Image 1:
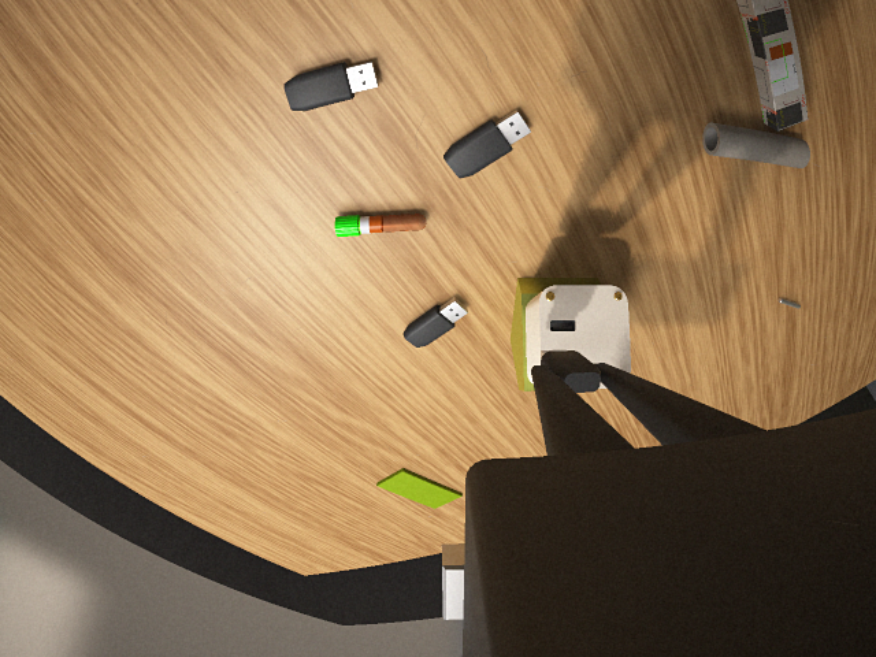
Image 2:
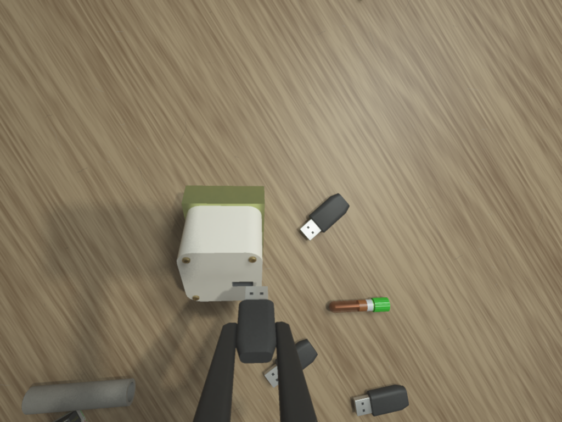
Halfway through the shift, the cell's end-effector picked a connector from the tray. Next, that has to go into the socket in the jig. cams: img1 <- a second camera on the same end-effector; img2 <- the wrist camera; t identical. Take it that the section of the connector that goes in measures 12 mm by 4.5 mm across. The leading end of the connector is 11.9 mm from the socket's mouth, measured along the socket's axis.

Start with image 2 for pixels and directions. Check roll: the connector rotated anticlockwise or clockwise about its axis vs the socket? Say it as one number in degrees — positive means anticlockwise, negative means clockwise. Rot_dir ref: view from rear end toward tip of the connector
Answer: 0.0
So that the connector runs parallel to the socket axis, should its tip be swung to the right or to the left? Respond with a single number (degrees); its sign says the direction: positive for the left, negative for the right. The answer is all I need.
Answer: 1.0
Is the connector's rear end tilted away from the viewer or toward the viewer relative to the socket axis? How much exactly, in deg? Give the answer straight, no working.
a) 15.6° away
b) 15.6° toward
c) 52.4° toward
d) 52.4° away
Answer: b
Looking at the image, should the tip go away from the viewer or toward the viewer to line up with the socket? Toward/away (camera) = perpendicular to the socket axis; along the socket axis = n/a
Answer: Away
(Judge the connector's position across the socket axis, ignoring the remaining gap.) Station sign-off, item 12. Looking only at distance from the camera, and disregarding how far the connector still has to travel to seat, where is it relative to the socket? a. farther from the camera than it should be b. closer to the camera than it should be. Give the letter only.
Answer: b
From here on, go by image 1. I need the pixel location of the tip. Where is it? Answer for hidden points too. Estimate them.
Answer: (553, 354)
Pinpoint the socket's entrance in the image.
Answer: (563, 325)
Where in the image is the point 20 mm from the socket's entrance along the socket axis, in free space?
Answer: (575, 321)
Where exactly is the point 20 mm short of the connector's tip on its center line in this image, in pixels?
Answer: (566, 366)
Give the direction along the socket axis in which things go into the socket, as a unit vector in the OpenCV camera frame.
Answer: [0.01, 0.08, 1.00]
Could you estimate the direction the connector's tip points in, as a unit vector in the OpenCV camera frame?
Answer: [-0.01, -0.19, 0.98]
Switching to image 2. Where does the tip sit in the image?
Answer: (256, 289)
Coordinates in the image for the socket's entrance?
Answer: (242, 284)
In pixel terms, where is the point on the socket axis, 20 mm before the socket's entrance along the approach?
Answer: (241, 315)
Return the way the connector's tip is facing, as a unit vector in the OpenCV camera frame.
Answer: [-0.06, -0.49, 0.87]
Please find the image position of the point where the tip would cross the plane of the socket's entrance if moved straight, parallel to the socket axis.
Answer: (256, 270)
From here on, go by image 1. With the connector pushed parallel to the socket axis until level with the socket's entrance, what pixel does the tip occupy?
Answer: (547, 355)
